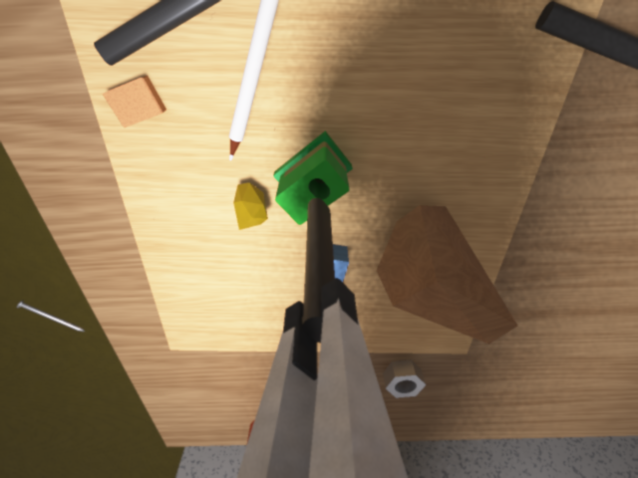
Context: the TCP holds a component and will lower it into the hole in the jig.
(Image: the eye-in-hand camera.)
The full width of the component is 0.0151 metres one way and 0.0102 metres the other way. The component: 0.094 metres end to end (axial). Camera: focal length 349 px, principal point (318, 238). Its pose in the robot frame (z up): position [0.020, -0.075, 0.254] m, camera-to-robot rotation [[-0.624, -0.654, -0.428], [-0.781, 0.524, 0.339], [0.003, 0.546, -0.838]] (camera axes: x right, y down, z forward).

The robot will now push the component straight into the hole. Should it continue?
Yes. It's lined up and straight, so guide it straight in.
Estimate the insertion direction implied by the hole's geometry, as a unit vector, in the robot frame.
[0.00, 0.00, -1.00]
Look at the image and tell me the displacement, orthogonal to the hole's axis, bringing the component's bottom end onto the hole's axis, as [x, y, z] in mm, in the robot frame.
[-0.1, -0.2, 0.0]
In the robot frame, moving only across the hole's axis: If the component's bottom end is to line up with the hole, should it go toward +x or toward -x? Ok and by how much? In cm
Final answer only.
0.01 cm -x
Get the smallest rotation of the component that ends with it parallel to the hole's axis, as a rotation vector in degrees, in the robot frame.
[0, 0, 0]
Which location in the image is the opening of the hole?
(319, 189)
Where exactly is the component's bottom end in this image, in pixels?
(319, 208)
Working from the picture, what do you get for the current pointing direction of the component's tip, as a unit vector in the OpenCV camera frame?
[-0.01, -0.54, 0.84]
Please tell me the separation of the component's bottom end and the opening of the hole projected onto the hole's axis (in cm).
2.70
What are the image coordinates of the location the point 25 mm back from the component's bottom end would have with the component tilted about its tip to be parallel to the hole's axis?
(319, 231)
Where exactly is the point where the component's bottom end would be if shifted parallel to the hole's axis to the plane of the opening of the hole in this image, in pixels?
(319, 189)
